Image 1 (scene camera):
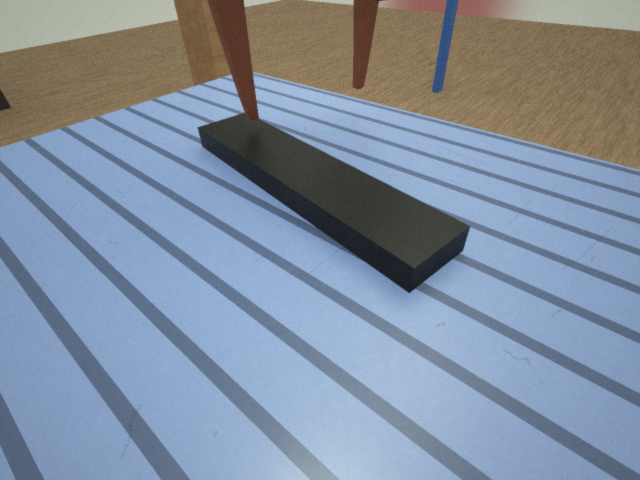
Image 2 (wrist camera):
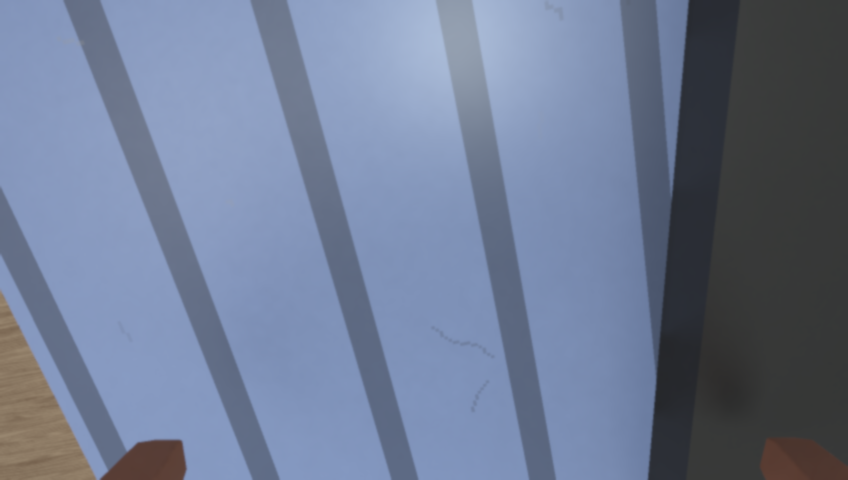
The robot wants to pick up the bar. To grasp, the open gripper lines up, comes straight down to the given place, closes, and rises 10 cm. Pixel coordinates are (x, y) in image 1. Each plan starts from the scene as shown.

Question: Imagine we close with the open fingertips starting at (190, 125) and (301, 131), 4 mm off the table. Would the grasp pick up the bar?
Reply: No.

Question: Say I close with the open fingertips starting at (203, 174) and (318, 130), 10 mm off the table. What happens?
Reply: It's held firmly, and lifts cleanly.

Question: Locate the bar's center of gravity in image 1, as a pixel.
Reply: (304, 177)

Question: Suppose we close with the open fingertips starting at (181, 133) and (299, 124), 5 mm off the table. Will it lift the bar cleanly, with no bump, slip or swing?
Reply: No.

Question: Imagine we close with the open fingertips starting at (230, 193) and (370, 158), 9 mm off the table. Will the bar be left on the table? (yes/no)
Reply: no

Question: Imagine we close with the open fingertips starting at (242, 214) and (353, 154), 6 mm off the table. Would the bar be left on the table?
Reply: No
